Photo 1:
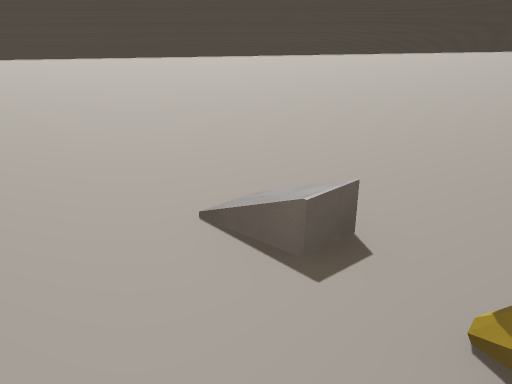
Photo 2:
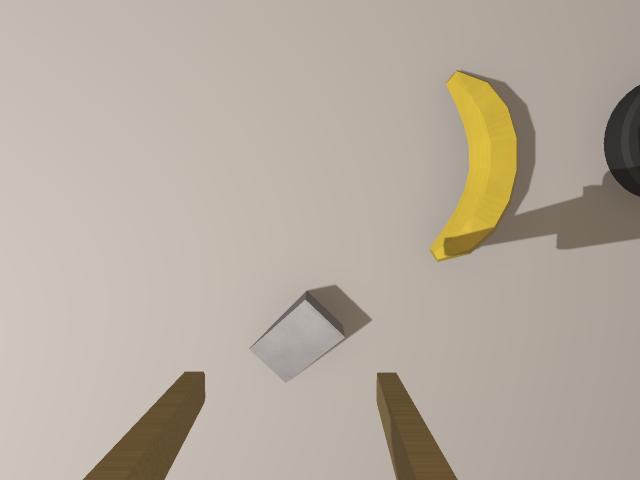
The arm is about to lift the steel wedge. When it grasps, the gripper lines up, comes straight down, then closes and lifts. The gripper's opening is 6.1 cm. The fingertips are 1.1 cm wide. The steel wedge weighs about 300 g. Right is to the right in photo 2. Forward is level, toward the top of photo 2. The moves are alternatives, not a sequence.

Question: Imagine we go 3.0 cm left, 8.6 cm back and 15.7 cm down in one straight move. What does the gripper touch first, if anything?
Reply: Nothing

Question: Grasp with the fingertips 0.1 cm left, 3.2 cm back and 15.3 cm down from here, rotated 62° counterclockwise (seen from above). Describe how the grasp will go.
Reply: It slips out of the fingers as they lift.

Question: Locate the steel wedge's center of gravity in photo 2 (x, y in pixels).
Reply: (303, 332)
